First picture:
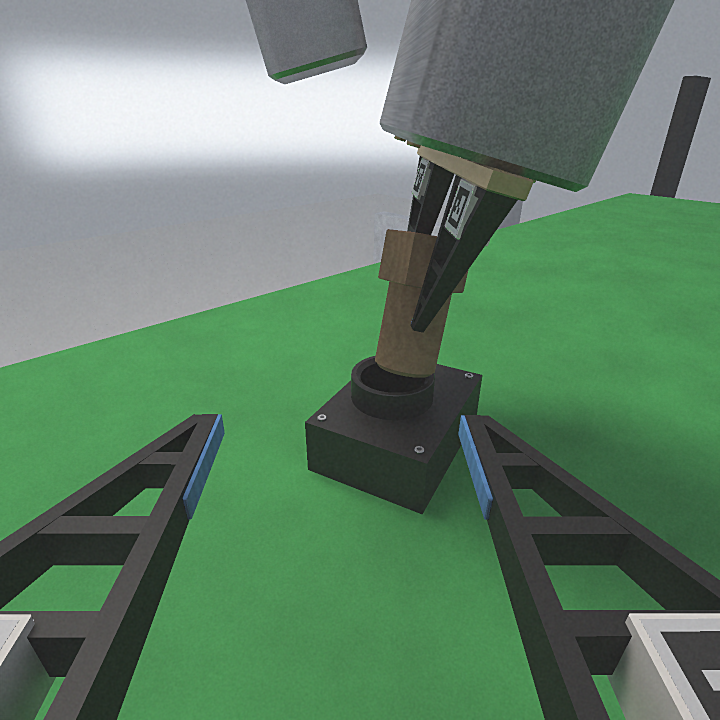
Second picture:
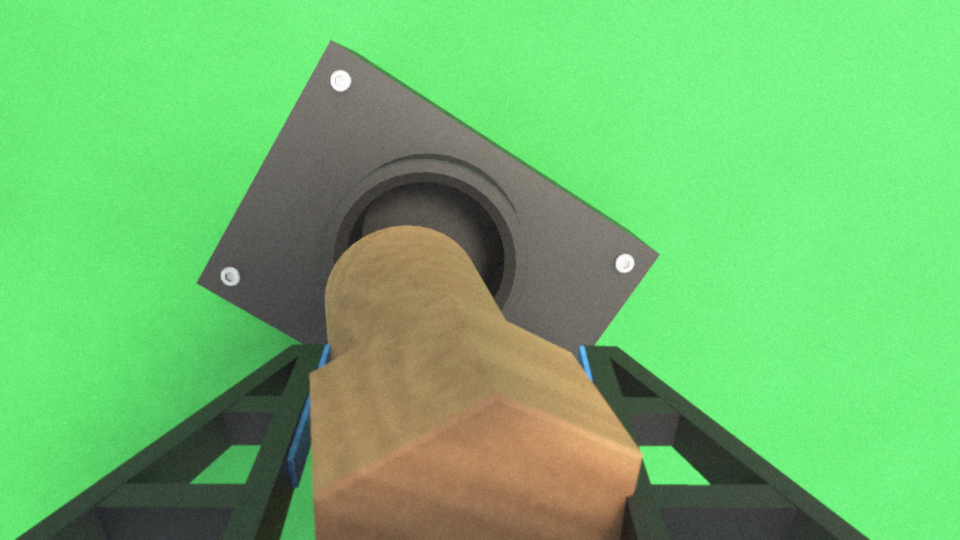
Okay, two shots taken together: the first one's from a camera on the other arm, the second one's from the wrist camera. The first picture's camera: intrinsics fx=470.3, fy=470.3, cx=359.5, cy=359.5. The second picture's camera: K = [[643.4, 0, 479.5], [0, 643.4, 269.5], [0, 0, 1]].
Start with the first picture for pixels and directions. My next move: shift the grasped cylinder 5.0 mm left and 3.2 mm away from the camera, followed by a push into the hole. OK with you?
No. Tilt the grasped cylinder's tail end 8.3° left and 15.4° towards the camera, pivoting on its leading end. Then make that move, and slide it straight in.
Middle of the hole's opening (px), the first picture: (392, 373)
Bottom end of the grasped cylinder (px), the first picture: (404, 369)
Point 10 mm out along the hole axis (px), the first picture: (393, 353)
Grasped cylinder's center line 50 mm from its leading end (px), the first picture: (426, 257)
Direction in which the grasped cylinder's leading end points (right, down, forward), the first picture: [-0.17, 0.96, 0.23]
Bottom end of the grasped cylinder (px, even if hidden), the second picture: (402, 292)
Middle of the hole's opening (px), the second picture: (424, 263)
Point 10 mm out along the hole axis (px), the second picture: (420, 277)
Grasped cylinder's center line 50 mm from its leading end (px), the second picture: (463, 487)
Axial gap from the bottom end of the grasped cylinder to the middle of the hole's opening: 4.0 mm
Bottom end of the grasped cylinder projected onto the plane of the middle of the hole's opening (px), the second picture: (404, 286)
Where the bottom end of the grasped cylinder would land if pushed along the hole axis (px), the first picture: (403, 377)
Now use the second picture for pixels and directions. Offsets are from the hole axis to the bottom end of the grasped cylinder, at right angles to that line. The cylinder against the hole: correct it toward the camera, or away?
toward the camera
